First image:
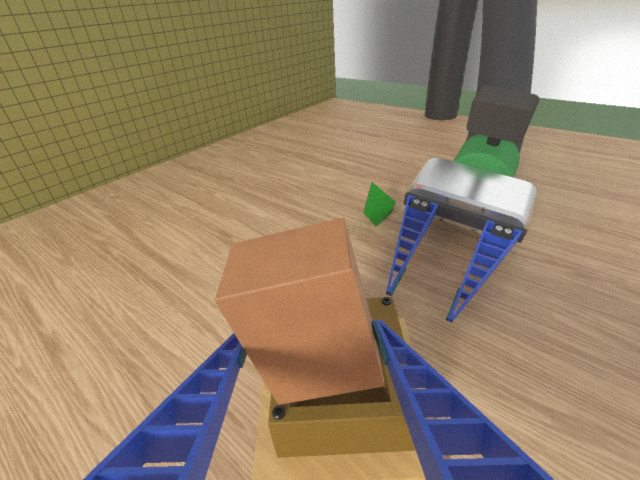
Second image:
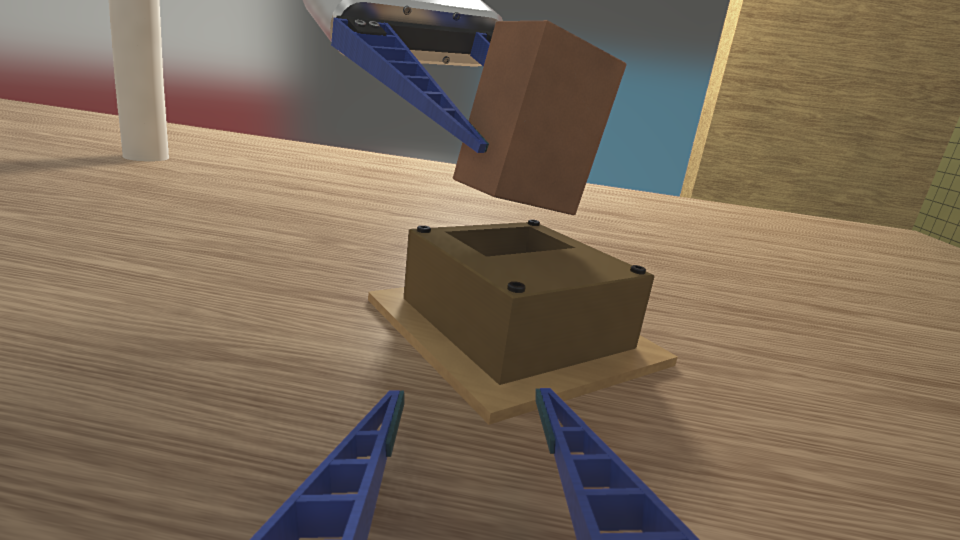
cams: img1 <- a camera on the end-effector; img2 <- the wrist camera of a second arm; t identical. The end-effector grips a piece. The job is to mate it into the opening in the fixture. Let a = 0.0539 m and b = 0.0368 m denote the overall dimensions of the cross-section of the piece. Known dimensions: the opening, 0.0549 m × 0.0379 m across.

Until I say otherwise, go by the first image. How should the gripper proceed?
Tilt the piece's top 11 degrees right, pivoting on its lower end. Move the piece 4.5 mm right and 7.3 mm to the far side. Then push it straight in.
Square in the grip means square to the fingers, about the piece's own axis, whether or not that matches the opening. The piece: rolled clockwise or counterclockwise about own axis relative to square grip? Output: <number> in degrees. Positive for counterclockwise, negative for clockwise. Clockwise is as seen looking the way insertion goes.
0
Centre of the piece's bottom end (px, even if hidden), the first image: (329, 364)
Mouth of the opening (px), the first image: (337, 373)
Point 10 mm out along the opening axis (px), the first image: (337, 362)
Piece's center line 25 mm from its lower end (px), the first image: (316, 334)
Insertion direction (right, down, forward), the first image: [0.06, 0.81, 0.58]
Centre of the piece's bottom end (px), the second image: (514, 197)
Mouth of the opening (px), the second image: (510, 239)
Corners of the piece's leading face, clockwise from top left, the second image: (453, 180), (530, 198), (573, 215), (494, 197)
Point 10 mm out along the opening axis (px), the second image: (513, 220)
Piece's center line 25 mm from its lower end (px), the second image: (529, 149)
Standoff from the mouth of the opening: 19.6 mm
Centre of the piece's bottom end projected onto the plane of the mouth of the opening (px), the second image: (508, 234)
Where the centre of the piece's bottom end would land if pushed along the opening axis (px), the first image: (330, 385)
